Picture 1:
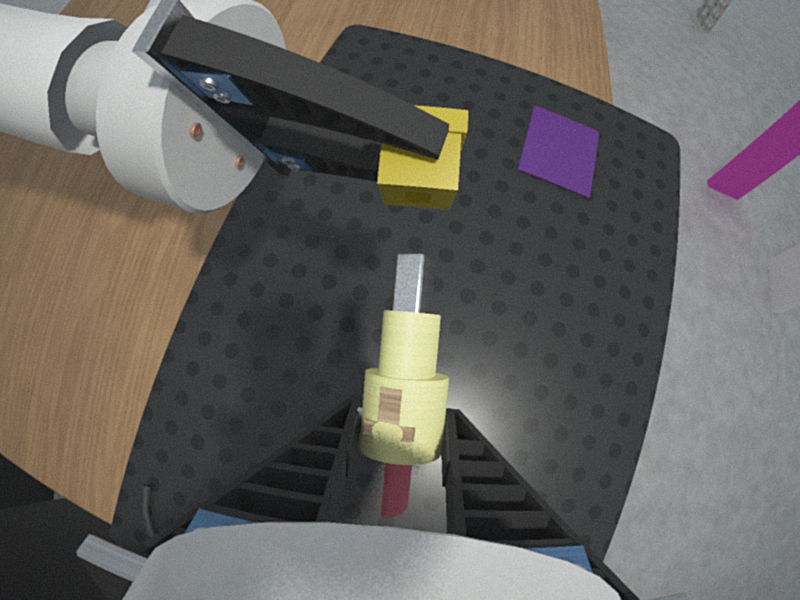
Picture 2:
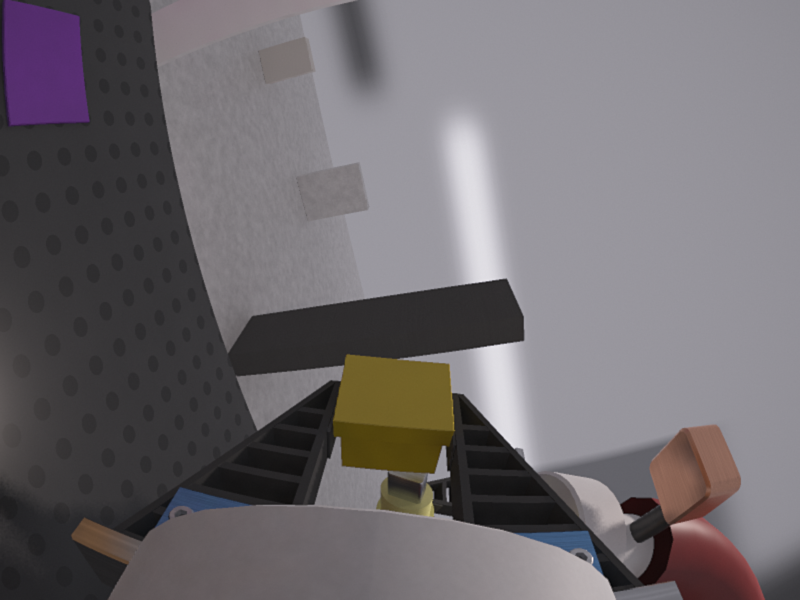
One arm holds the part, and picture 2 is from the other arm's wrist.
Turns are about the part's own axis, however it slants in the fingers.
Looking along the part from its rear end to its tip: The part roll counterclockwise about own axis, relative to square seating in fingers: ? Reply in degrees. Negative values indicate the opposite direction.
+18
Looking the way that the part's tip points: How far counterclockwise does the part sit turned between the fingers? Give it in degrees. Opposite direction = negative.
+18
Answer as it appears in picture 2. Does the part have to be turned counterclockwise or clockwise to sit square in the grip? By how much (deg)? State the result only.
Counterclockwise, 18°
